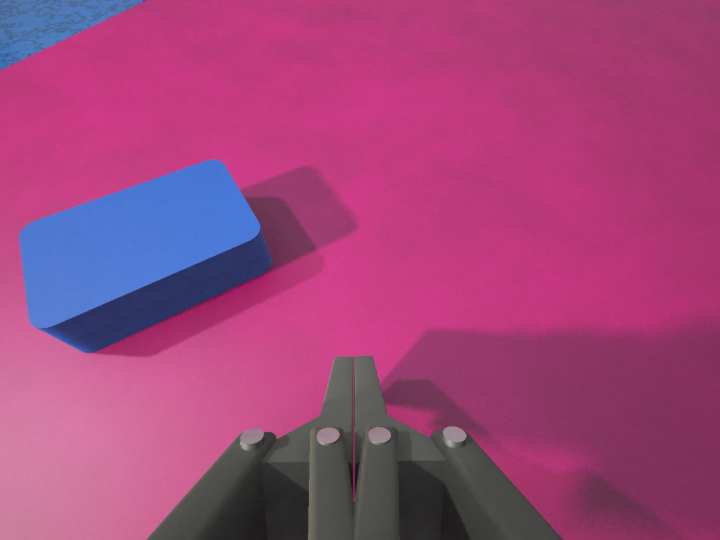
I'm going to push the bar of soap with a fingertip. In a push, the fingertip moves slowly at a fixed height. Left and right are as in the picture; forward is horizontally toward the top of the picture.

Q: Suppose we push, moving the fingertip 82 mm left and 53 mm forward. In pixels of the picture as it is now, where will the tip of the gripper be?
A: [146, 246]

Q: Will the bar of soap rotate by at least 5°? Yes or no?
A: No
